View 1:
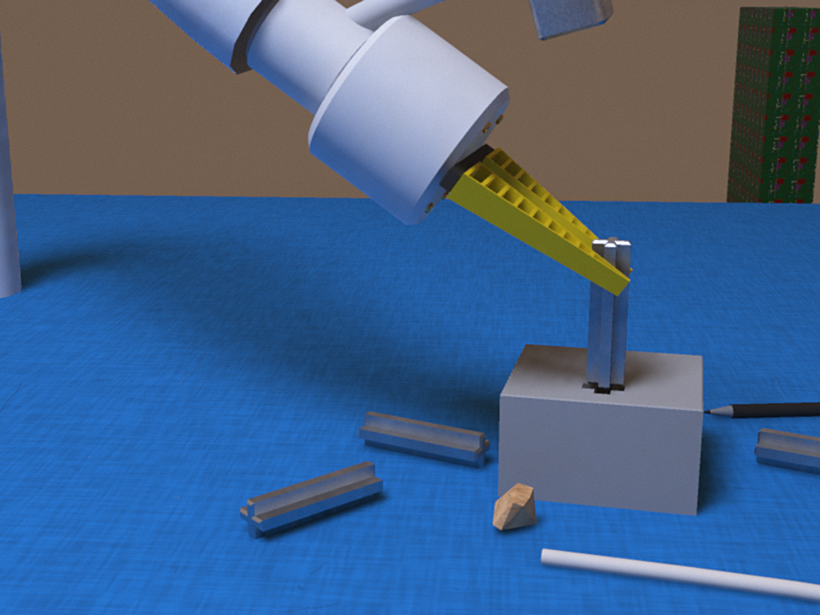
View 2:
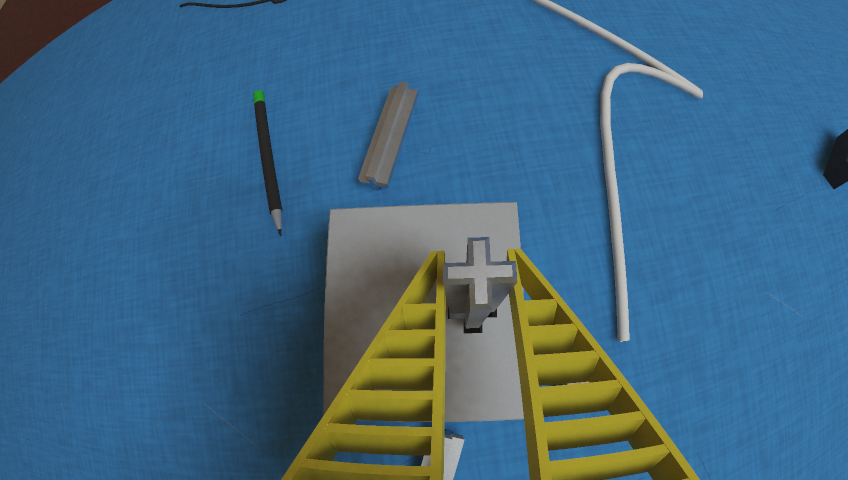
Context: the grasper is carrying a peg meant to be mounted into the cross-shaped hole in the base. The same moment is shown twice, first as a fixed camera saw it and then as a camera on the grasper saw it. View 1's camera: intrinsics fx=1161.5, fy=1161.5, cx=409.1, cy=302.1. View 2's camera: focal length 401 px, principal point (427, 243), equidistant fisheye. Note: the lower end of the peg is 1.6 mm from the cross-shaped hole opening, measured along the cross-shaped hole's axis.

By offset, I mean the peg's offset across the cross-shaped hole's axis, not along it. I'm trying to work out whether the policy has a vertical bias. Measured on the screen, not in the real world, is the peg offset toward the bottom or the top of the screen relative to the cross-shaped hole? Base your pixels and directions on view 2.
Top
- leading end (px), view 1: (605, 383)
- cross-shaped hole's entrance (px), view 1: (603, 387)
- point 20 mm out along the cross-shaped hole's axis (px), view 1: (605, 344)
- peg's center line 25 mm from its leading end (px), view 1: (607, 330)
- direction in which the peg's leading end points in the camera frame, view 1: [0.00, 0.97, 0.26]
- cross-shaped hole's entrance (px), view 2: (472, 308)
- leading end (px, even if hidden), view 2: (471, 306)
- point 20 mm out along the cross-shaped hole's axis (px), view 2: (474, 302)
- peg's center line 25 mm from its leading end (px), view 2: (473, 297)
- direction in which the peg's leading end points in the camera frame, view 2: [0.08, 0.27, 0.96]
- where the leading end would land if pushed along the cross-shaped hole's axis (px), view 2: (471, 307)
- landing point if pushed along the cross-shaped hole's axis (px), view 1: (604, 387)
